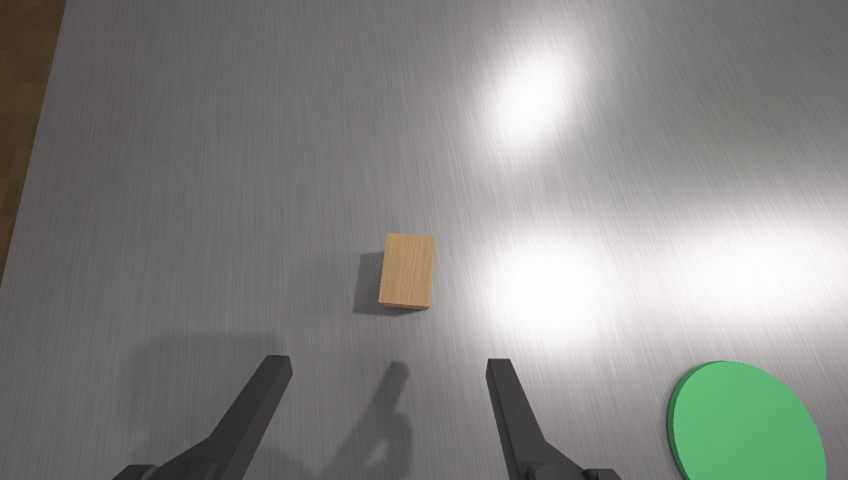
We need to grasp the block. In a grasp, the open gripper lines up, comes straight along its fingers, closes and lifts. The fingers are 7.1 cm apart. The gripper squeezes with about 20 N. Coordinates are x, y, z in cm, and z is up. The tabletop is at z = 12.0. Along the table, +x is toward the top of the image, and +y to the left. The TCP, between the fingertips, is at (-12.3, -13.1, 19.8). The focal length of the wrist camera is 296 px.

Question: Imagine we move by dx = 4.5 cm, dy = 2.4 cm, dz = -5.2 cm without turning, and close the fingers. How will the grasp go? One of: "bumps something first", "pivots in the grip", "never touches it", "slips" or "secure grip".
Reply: bumps something first

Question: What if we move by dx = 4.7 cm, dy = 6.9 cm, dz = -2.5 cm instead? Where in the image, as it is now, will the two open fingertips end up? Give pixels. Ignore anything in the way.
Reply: (181, 253) and (328, 256)

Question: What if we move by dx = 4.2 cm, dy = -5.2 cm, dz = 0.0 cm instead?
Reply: (434, 252) and (608, 255)

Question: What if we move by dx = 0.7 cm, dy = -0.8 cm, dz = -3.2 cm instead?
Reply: (337, 340) and (487, 342)

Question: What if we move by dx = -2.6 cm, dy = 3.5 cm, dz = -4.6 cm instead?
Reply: (251, 410) and (397, 411)
